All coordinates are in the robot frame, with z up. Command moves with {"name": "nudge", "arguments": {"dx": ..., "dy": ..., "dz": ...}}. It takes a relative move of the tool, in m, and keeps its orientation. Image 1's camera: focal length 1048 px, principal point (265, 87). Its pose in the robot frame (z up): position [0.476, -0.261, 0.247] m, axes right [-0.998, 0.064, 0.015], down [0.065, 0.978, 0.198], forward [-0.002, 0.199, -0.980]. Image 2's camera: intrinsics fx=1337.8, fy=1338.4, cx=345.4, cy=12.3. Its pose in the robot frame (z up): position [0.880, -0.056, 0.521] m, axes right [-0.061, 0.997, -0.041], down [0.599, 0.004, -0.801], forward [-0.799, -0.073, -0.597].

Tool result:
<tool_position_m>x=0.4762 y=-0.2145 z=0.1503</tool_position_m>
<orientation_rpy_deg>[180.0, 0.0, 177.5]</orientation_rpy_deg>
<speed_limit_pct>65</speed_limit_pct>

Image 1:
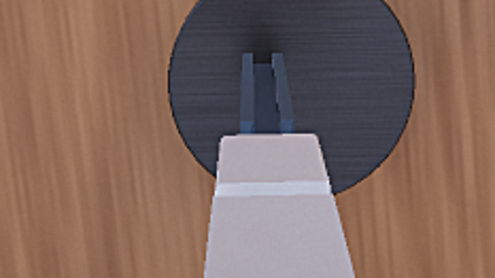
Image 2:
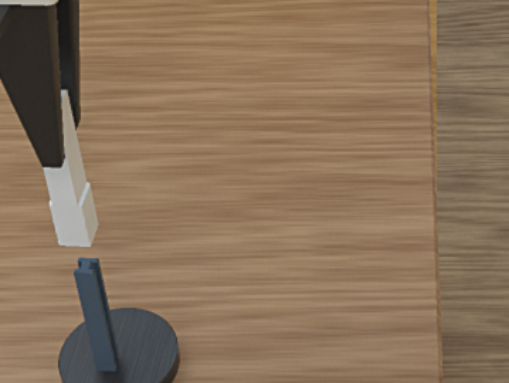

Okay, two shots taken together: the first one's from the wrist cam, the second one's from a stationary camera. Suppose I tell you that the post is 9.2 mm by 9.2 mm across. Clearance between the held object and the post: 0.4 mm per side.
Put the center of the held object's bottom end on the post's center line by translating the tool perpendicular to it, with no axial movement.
{"name": "nudge", "arguments": {"dx": 0.0000, "dy": 0.0000, "dz": 0.0000}}
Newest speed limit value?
65%
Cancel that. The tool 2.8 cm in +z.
{"name": "nudge", "arguments": {"dx": 0.0000, "dy": 0.0000, "dz": 0.0280}}
